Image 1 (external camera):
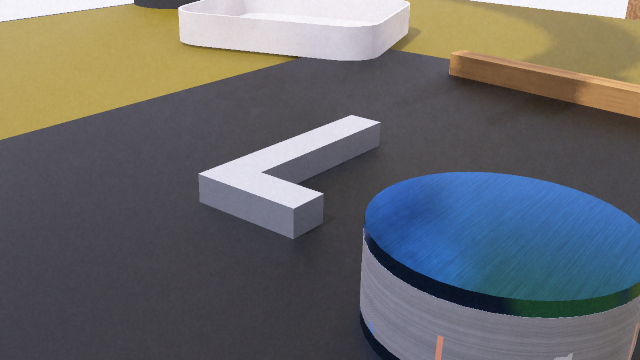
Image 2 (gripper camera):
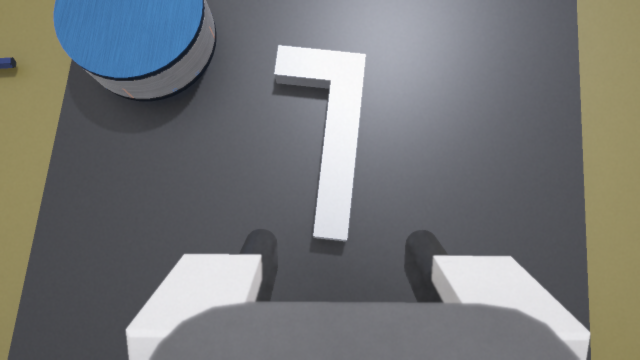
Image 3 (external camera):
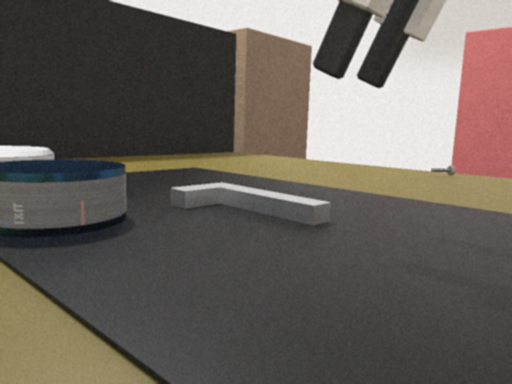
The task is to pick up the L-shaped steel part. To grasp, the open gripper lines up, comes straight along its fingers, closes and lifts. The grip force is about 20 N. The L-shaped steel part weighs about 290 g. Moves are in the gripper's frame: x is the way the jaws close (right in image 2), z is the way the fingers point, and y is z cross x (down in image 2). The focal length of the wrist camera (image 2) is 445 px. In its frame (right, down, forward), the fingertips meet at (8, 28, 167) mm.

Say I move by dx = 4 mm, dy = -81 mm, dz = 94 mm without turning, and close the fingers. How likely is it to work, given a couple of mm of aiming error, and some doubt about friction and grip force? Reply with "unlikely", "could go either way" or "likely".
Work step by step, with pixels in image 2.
Open fingertips: (299, 45) and (386, 45)
Their height above the table: 43 mm
Way in: clear.
Between the pads: nothing. They close 28 mm short of it.
Answer: unlikely
